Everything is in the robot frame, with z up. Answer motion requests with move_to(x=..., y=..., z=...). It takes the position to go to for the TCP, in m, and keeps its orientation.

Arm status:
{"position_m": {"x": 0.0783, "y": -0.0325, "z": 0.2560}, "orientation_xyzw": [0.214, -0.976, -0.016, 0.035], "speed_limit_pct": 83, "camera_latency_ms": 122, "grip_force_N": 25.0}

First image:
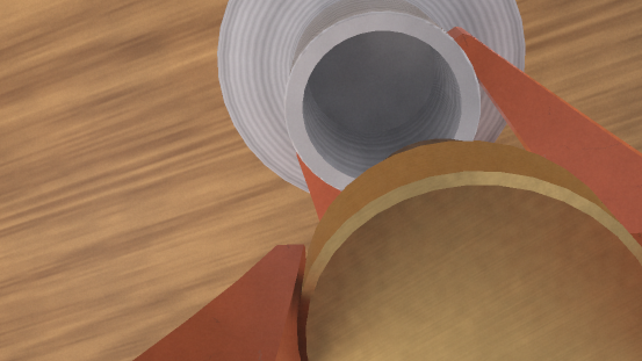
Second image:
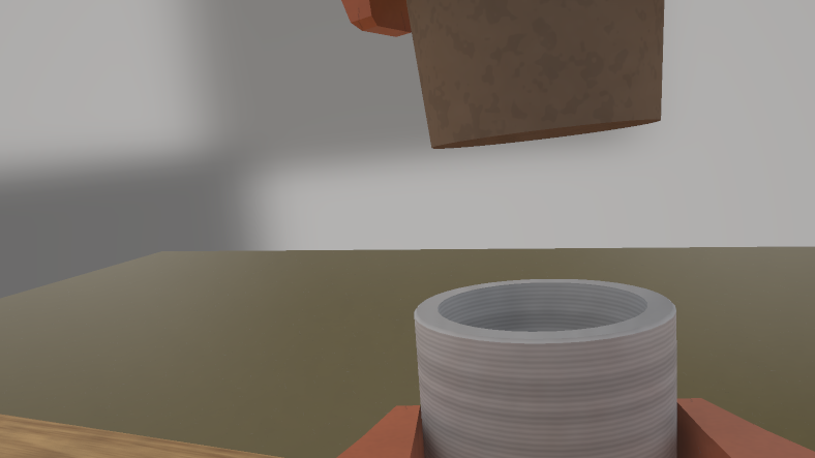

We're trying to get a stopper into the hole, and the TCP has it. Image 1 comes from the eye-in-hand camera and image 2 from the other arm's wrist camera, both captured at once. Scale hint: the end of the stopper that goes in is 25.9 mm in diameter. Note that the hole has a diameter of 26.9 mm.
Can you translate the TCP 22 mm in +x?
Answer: move_to(x=0.1003, y=-0.0325, z=0.2560)
